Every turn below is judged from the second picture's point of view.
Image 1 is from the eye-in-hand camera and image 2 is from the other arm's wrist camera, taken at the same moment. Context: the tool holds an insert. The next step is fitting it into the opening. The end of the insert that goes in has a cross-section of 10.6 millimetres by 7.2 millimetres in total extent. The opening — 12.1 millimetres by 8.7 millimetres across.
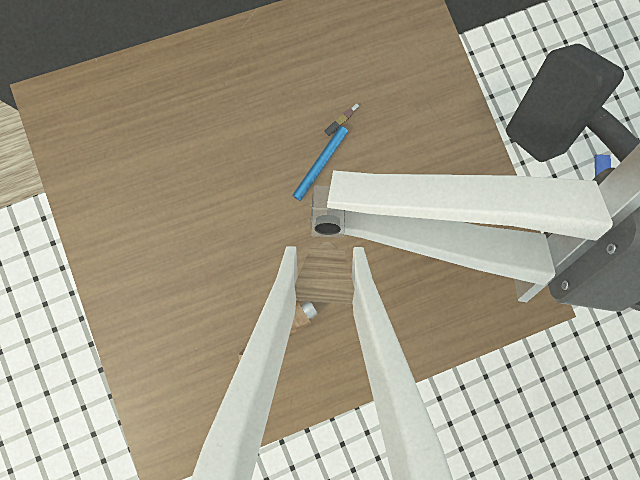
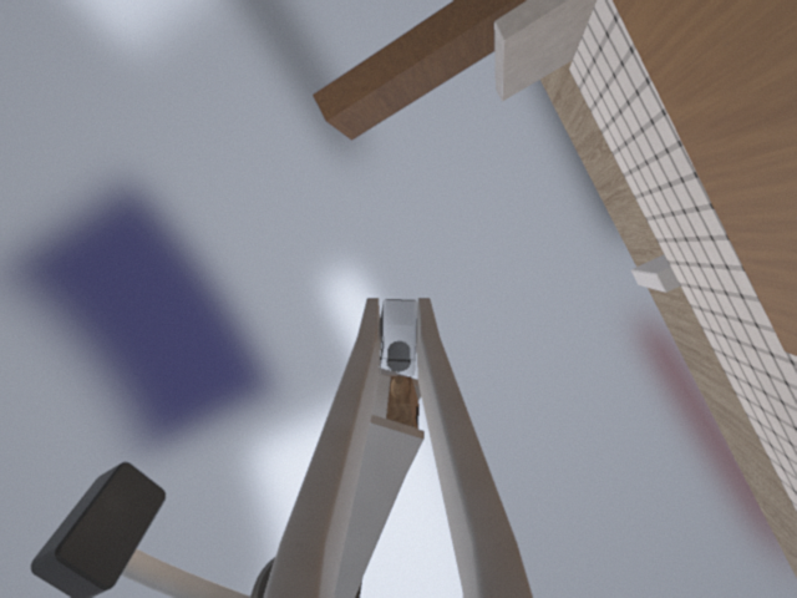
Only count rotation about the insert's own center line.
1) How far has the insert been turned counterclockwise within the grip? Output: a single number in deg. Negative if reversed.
0.0
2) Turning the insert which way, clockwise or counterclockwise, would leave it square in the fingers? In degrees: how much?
0.0°
